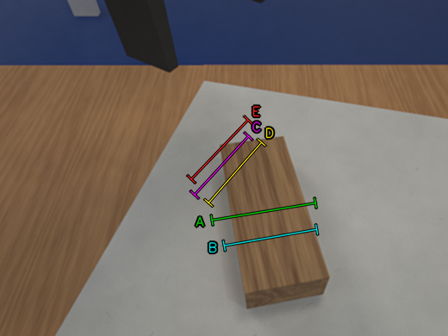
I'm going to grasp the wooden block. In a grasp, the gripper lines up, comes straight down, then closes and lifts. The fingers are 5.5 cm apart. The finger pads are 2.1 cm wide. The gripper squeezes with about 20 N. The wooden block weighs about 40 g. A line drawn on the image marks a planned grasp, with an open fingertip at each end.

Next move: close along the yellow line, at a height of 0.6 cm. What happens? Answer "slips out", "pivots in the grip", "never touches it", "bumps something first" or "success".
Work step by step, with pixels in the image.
Open fingertips: (208, 202) and (261, 142)
Way in: clear.
The fingers overlap it by 1.4 cm from their tips.
They meet a corner or a slope.
That's too steep for friction to hold.
Answer: slips out
